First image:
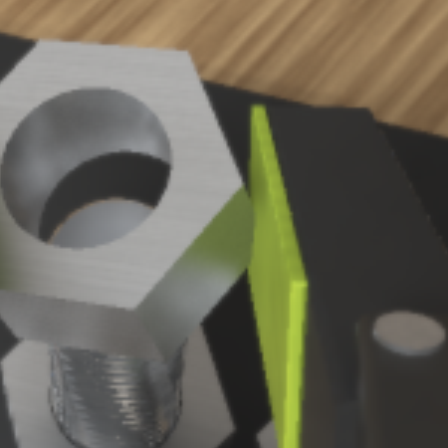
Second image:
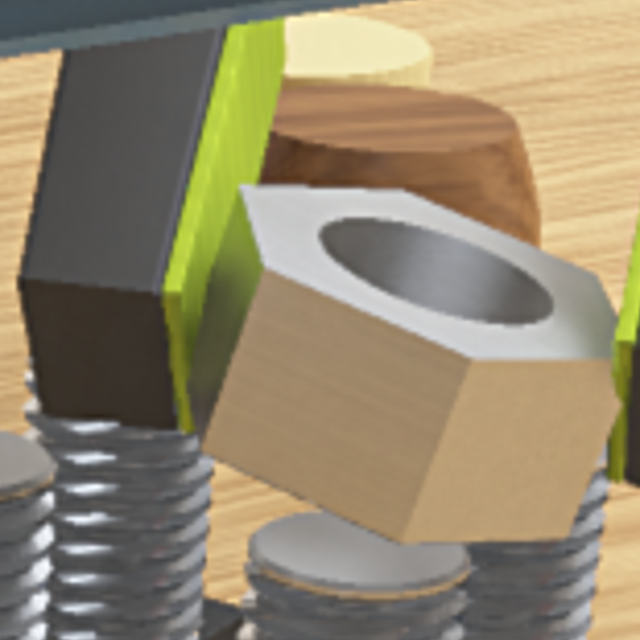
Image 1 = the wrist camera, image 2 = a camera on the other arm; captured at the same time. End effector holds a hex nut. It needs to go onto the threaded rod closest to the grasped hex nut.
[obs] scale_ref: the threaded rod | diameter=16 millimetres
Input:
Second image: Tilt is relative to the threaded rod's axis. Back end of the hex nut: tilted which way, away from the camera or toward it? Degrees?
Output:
Toward the camera, 2°
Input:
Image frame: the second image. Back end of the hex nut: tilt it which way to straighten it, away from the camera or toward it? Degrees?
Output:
Away from the camera, 2°
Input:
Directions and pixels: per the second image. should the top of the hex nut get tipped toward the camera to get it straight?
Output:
no
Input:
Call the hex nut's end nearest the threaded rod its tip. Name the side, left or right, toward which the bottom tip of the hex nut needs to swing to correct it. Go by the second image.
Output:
right
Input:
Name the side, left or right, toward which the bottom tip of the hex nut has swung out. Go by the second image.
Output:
left
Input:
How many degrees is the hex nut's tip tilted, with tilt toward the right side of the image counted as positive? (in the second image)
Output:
-14°
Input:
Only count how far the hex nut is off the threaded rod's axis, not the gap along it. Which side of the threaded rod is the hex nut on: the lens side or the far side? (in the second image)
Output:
the lens side
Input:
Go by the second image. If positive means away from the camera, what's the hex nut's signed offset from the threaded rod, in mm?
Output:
-1.3 mm
